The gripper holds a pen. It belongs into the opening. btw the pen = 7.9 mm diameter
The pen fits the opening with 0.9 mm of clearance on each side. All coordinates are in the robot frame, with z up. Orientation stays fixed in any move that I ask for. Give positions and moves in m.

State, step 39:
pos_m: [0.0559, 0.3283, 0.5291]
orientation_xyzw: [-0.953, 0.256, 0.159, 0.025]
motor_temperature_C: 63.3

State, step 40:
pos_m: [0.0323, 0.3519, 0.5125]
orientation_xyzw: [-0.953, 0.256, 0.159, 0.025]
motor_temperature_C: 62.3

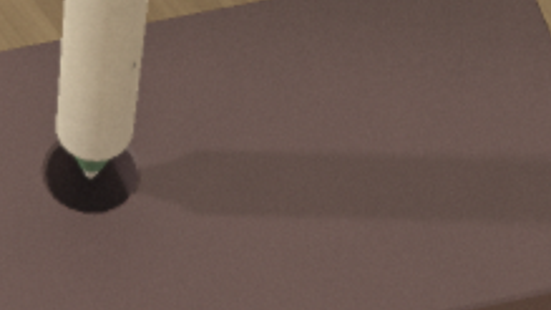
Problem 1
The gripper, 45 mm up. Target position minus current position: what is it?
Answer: [0.0000, 0.0000, 0.0450]
